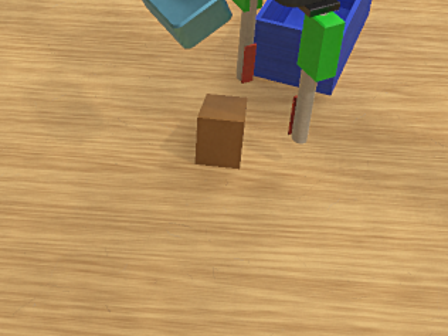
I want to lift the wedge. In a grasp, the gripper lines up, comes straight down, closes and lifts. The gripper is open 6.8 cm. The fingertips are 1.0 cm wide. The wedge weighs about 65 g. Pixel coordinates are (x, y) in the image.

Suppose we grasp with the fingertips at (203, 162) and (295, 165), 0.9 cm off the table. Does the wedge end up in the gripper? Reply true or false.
false
